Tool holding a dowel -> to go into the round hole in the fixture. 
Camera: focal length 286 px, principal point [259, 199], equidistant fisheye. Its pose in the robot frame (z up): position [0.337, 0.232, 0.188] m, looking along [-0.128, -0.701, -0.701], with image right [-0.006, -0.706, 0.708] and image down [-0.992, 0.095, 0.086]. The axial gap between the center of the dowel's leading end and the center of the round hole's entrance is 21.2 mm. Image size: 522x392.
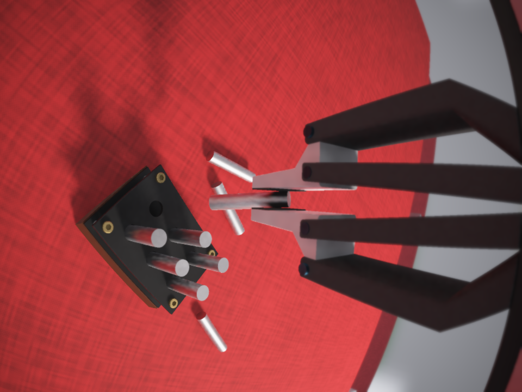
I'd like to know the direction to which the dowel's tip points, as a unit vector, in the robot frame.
[-0.08, 0.46, -0.88]
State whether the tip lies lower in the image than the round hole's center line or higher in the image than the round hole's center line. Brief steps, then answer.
Tip at [212, 202], round hole at [156, 208]
Gap along the axis ≈ 21.2 mm
Pushed straight in, it lands at [188, 202]
Its miss has a component of 6.6 px up in the image
Scale that way ≈ 1.74 px/mm
Offset = 6.6 / 1.74 = 3.8 mm
Answer: Higher
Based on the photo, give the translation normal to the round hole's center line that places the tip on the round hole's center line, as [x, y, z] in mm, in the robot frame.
[-0.8, 23.3, 3.0]
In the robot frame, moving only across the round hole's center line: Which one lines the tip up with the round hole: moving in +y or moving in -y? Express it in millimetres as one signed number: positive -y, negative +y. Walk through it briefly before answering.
Move down in the image ≈ 3.8 mm, along [-0.99, 0.12, 0.10]
Move away from the camera ≈ -23.2 mm, along [-0.13, -0.99, -0.12]
y: 3.8 × 0.12 + -23.2 × -0.99 = 23.4 mm
Answer: -23.4
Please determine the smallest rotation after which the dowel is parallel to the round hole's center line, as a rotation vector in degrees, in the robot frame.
[-20, 0, 2]
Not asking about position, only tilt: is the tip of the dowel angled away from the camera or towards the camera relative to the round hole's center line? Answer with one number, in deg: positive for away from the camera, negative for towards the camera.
-20
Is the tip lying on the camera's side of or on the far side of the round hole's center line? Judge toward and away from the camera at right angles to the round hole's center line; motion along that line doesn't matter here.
Far side
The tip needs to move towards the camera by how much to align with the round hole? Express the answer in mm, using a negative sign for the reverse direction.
23.2
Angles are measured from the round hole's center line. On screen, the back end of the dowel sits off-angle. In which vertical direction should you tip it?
Down
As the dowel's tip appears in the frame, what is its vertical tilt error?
Tip tilted down
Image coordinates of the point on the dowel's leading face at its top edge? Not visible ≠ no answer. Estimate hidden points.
[212, 194]
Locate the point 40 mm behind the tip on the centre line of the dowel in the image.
[283, 199]
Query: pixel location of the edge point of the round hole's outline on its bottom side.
[156, 216]
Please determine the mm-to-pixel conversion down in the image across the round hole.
1.8
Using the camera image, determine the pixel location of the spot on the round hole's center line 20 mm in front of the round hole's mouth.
[176, 209]
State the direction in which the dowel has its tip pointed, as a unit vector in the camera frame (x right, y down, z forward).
[-0.95, 0.04, 0.31]
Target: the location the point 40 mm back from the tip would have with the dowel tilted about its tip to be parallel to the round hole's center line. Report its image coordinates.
[271, 202]
